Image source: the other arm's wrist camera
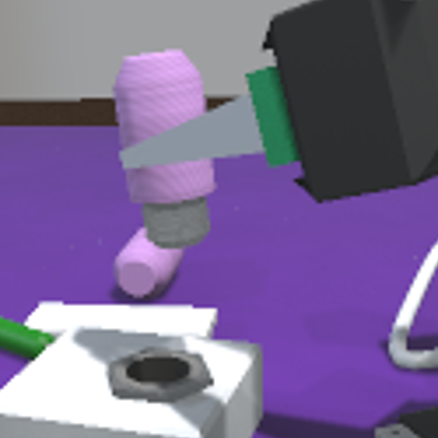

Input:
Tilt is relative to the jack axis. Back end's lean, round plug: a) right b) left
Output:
b
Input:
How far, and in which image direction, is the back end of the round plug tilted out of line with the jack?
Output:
5° to the left
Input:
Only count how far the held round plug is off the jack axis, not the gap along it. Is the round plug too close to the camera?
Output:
No.
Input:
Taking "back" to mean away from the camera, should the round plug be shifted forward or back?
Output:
forward
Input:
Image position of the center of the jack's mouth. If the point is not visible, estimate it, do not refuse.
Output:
(158, 369)
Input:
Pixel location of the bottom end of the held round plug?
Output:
(179, 242)
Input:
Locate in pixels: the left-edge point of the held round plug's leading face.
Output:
(157, 245)
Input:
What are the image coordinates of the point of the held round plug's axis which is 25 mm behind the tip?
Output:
(167, 153)
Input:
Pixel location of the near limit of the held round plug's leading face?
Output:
(179, 248)
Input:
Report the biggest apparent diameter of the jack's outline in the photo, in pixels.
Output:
66
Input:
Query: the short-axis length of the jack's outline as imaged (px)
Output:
28
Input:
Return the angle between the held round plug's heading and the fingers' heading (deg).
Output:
79
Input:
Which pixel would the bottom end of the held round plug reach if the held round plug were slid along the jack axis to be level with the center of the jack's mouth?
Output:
(184, 348)
